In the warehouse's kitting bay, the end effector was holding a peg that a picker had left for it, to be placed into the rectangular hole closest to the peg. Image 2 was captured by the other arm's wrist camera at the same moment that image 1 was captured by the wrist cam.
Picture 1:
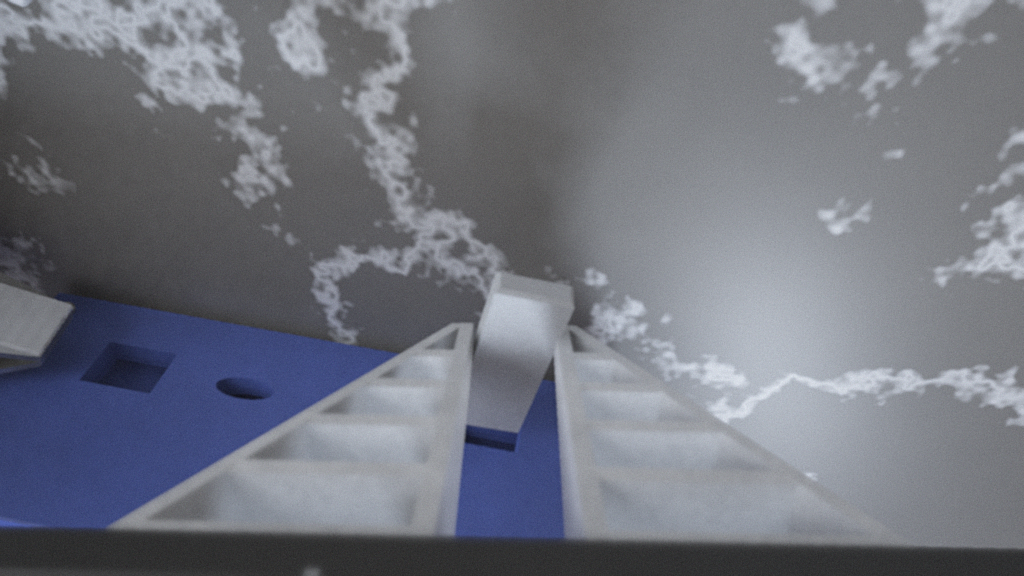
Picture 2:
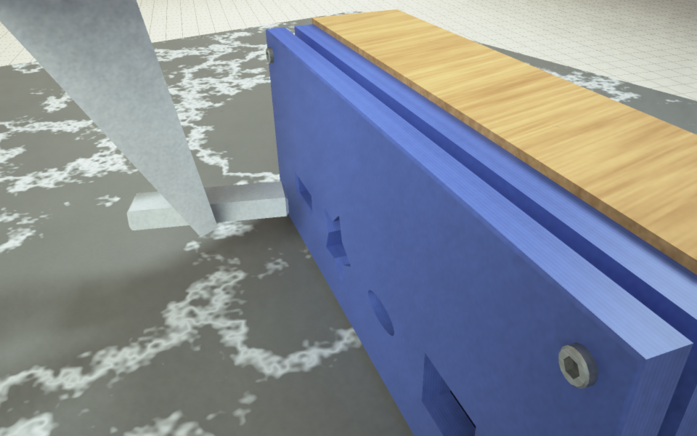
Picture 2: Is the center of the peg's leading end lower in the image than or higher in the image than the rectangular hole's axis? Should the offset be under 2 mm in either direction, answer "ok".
ok
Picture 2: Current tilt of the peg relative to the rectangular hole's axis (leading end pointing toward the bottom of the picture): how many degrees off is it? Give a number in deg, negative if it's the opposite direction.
6.0
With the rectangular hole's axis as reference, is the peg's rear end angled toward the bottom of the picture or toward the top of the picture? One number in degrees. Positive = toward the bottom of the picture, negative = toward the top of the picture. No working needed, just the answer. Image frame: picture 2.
-6.0
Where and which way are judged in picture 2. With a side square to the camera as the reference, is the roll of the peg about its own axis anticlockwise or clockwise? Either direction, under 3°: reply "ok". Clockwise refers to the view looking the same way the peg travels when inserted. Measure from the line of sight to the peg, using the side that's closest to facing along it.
clockwise
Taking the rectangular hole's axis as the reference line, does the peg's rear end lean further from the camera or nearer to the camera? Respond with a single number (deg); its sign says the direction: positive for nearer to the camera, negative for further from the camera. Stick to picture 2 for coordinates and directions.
-7.9
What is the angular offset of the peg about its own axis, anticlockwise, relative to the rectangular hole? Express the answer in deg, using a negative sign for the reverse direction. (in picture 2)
8.5
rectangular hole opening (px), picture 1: (484, 433)
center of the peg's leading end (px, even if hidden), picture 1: (485, 419)
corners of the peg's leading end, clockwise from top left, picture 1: (456, 406), (514, 416), (514, 431), (455, 421)
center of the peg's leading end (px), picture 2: (286, 197)
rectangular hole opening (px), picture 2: (303, 194)
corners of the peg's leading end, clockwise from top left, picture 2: (284, 184), (287, 198), (288, 212), (285, 196)
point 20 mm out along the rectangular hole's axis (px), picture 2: (226, 209)
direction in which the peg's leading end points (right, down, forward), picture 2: [0.98, -0.10, 0.16]
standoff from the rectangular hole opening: 4.6 mm
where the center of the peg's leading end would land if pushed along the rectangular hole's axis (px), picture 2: (303, 194)
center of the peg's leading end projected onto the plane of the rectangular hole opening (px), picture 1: (484, 433)
